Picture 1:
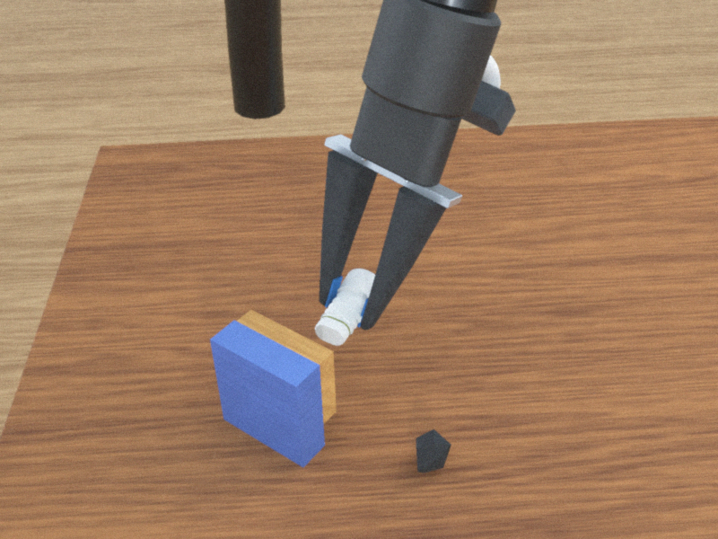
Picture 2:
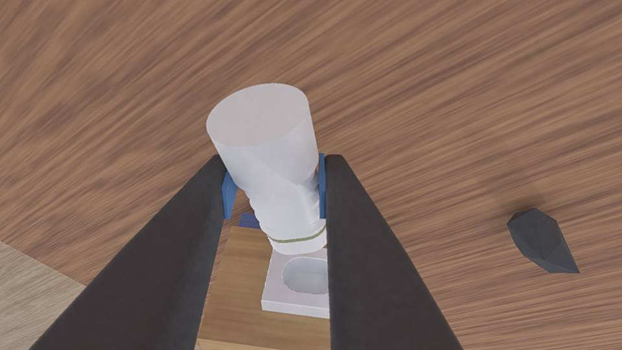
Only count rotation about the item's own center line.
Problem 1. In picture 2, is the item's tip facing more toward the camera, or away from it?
Away
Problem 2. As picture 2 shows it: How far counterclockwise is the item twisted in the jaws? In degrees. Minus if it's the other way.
0
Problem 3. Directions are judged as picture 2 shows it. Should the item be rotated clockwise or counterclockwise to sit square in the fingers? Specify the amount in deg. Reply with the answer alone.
0°
